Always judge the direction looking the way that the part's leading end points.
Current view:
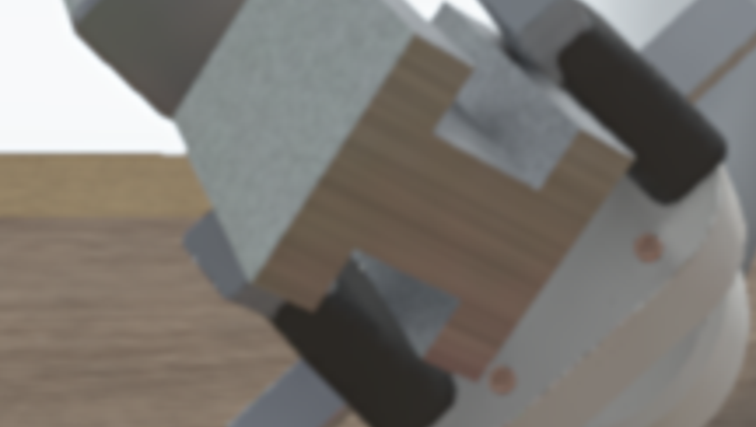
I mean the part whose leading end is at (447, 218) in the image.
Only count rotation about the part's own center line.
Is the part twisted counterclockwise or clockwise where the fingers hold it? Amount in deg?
Clockwise, 16°

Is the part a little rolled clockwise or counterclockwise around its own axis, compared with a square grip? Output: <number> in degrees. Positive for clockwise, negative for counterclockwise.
16

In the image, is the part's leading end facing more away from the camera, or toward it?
Toward
